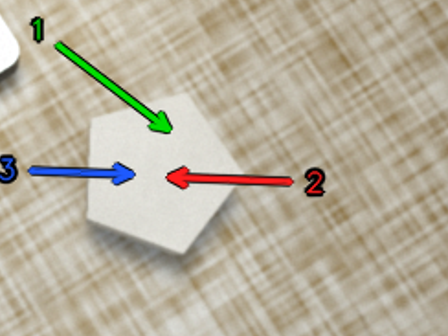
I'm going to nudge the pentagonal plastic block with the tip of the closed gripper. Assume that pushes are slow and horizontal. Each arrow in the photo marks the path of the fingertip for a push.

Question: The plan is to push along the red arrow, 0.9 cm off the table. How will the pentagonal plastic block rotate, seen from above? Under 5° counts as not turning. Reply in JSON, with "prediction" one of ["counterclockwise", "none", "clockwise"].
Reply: {"prediction": "none"}
